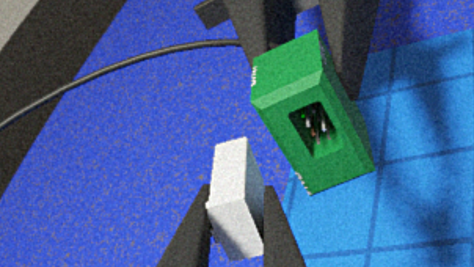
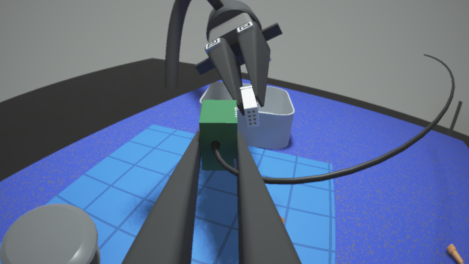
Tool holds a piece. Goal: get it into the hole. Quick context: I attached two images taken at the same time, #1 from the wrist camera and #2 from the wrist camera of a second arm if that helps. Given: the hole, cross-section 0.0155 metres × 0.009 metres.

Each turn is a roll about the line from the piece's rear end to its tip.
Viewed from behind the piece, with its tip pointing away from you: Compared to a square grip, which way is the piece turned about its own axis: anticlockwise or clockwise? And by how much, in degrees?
anticlockwise, 19.1°
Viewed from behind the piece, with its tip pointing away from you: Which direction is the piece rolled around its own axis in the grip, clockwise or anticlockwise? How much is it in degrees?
anticlockwise, 19.1°
